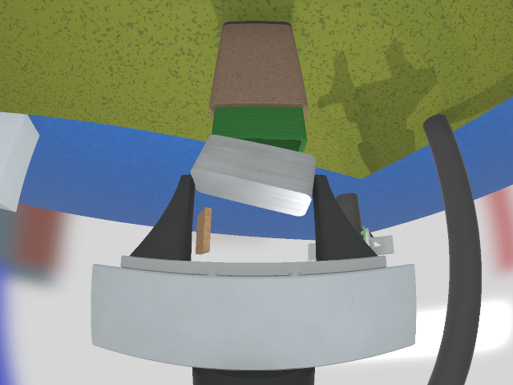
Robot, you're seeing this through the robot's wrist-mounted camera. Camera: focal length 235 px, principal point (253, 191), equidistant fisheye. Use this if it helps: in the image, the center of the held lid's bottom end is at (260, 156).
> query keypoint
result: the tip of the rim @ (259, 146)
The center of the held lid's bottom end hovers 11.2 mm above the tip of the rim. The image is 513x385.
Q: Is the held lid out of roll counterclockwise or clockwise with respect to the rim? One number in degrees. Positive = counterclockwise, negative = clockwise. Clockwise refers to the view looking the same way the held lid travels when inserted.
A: 0

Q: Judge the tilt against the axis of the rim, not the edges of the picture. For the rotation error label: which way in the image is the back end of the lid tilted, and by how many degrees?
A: Left, 14°

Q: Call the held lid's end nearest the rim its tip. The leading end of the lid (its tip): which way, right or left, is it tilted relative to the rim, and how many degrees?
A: Right, 14°

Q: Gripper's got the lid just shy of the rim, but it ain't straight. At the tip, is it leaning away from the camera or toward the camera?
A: Away

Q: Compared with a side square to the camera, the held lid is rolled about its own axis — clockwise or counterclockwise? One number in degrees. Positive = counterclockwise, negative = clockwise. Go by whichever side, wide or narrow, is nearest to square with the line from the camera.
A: 9

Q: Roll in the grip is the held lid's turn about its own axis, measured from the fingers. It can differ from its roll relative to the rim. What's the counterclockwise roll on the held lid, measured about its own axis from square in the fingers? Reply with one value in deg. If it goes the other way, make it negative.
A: -2

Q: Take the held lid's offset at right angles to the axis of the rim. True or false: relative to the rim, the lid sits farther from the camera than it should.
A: False

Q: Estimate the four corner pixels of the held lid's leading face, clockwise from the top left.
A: (208, 133), (318, 156), (309, 180), (212, 158)

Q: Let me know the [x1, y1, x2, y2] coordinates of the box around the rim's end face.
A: [210, 138, 308, 153]

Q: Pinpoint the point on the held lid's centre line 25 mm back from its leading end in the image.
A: (248, 192)

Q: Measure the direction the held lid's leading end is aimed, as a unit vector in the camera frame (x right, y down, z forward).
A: [0.25, -0.80, 0.55]

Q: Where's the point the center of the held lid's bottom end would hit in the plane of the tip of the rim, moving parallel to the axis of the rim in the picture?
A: (260, 139)

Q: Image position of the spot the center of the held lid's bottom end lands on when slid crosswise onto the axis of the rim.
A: (259, 162)
